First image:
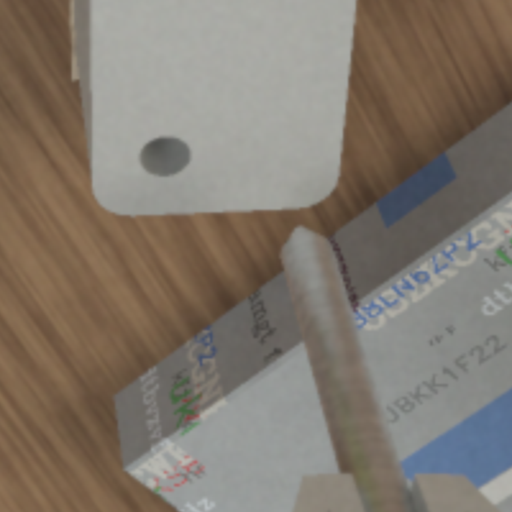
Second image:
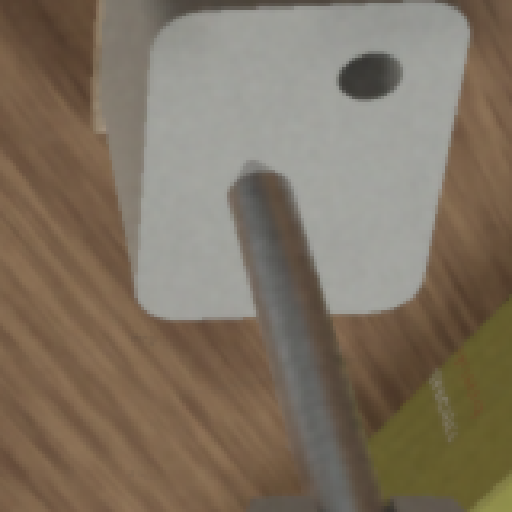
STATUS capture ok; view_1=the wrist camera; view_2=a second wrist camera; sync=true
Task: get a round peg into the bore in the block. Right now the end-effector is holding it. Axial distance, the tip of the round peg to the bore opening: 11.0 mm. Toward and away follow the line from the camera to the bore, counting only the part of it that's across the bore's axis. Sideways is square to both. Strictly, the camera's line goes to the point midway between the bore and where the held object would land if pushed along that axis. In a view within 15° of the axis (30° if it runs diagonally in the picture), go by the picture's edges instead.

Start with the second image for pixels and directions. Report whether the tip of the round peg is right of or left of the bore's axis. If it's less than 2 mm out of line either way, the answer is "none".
left

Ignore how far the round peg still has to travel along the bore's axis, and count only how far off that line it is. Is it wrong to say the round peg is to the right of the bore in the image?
Yes

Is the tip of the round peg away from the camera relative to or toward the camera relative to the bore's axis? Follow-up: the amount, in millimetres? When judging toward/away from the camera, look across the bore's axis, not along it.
toward, 5 mm

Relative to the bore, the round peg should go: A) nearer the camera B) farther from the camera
B

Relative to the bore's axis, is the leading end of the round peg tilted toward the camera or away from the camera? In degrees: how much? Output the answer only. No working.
0°
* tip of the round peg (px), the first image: (300, 231)
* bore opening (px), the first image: (165, 156)
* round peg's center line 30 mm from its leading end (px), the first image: (372, 477)
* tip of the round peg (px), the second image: (252, 165)
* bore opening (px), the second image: (370, 76)
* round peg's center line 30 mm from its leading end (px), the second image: (340, 489)
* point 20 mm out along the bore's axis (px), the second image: (436, 255)
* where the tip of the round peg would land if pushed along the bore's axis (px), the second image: (226, 71)
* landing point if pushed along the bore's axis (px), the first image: (279, 160)

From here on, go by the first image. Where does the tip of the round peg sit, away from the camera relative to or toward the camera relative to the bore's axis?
away

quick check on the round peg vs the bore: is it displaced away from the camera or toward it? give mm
away from the camera, 4 mm
